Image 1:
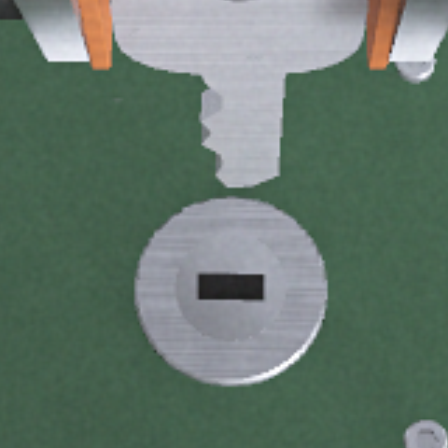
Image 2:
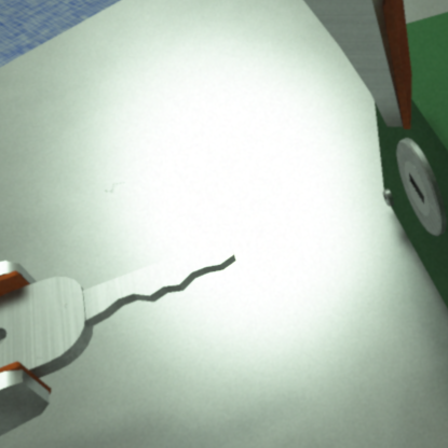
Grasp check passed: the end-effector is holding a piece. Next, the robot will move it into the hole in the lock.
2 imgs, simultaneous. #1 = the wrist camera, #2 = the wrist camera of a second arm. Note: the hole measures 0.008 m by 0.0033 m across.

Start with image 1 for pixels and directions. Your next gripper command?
Shift the piece 1.0 mm left and 0.6 mm farther from the camera. Then guide it straight in.
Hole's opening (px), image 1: [230, 286]
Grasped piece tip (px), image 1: [238, 173]
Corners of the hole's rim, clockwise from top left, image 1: [197, 273], [264, 274], [263, 300], [197, 299]
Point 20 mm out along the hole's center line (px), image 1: [229, 235]
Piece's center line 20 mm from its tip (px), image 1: [238, 90]
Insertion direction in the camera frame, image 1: [-0.01, 0.38, 0.92]
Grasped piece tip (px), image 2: [234, 253]
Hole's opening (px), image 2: [416, 188]
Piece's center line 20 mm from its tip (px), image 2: [129, 293]
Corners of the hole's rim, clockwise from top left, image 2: [409, 172], [424, 196], [424, 205], [409, 181]
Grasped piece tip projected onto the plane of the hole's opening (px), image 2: [415, 184]
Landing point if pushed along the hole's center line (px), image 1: [239, 291]
